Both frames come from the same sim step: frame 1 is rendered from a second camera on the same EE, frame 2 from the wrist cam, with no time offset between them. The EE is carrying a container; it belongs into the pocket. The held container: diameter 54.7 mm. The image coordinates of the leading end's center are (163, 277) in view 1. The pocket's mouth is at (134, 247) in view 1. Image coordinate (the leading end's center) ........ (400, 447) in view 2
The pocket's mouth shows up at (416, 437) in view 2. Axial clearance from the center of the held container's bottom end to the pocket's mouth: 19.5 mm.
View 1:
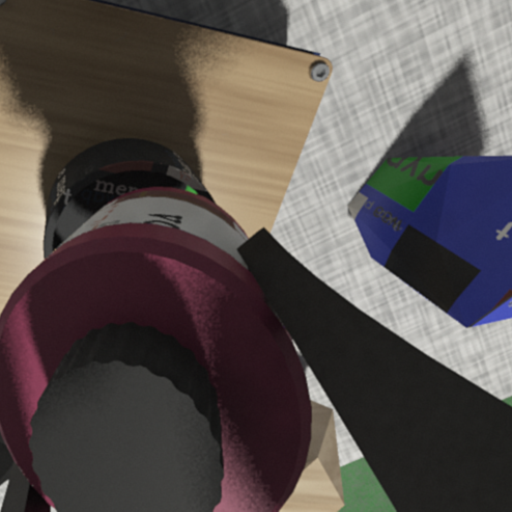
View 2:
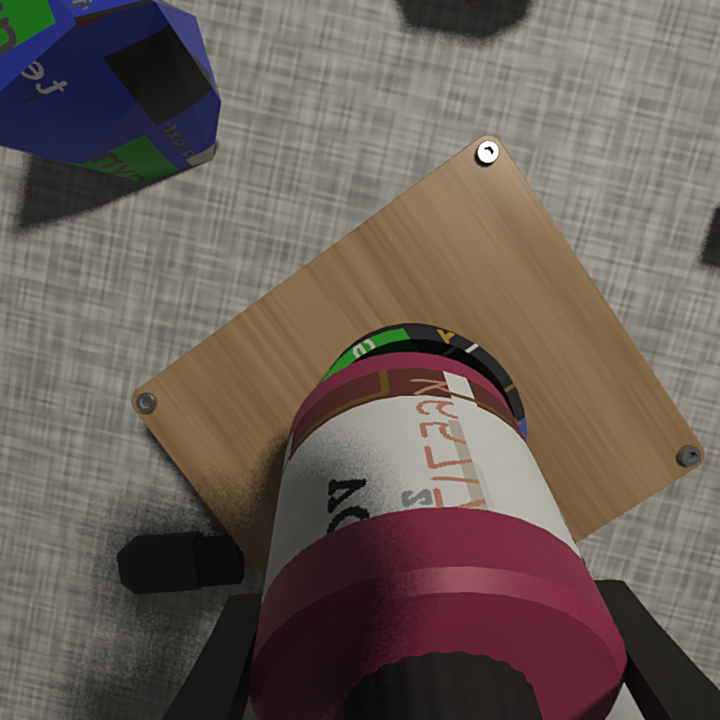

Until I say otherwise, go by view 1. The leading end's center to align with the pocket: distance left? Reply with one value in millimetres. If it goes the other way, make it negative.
5.9
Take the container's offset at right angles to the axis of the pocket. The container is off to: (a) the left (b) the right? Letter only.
b
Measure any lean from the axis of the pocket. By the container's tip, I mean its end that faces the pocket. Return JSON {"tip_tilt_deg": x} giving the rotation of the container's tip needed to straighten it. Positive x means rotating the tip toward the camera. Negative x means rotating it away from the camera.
{"tip_tilt_deg": 18.9}
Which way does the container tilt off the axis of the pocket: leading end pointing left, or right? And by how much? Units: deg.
Right, 11.8°
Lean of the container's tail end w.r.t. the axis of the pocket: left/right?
Left
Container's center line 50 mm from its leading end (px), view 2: (429, 644)
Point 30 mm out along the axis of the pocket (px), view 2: (425, 473)
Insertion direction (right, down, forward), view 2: [0.04, -0.12, 0.99]
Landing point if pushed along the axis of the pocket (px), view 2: (397, 427)
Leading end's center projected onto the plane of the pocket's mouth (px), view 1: (151, 243)
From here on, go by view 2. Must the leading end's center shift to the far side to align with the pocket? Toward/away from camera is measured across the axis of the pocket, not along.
Yes
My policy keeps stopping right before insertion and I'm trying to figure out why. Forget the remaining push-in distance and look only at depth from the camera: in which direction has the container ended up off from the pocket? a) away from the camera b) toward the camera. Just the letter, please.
b
